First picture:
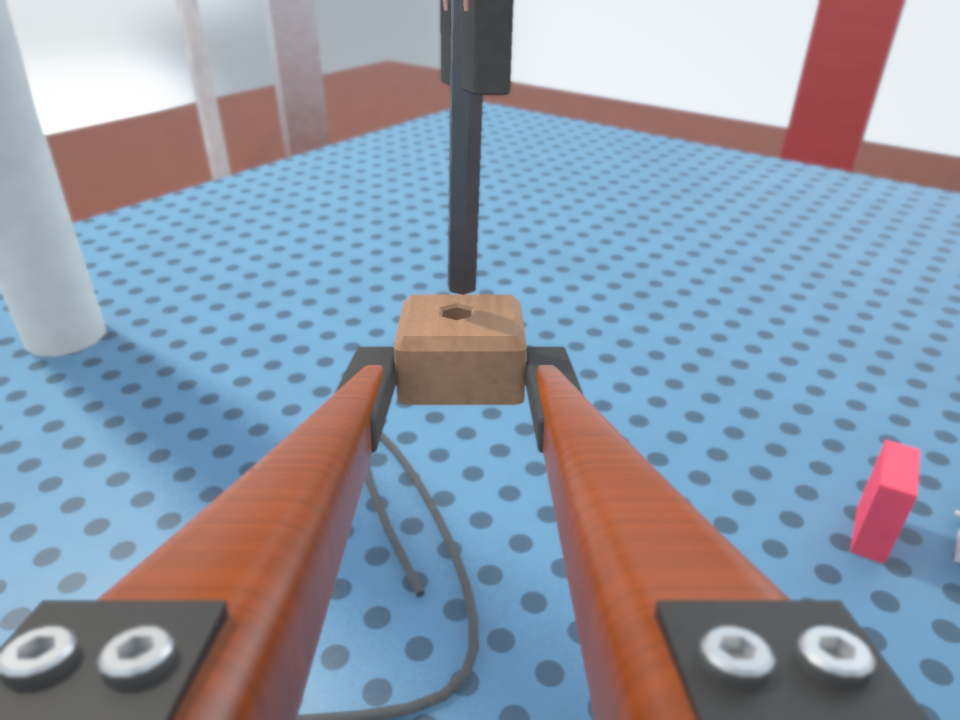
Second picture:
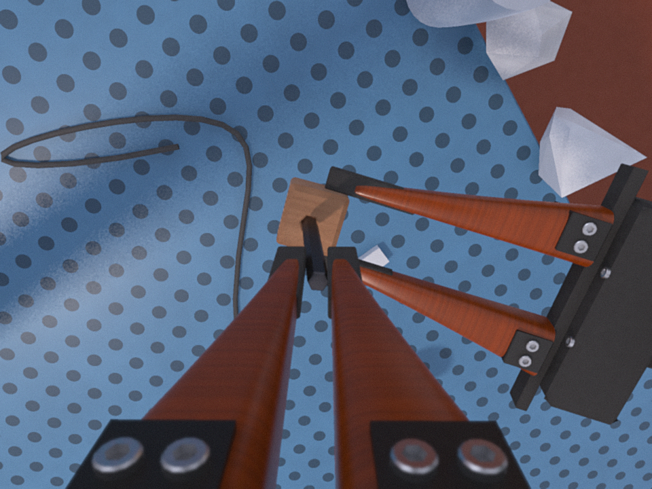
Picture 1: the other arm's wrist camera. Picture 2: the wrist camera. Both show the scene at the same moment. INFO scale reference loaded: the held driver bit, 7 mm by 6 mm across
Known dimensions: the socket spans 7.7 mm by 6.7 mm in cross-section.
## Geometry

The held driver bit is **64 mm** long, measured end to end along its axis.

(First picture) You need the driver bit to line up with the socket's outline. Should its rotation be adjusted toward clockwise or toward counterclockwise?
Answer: It should be adjusted toward clockwise.
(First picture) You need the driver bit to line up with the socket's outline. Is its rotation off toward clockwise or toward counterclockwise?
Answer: It's off toward counterclockwise.
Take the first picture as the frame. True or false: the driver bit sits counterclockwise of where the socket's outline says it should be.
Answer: True.
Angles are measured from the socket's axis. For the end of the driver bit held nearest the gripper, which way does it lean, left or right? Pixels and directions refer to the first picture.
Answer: right
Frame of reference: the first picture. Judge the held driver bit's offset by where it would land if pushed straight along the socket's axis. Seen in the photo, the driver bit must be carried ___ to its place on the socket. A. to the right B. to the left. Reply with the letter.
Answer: B
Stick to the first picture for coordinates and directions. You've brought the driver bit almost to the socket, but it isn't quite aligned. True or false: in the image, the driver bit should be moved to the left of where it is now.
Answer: True
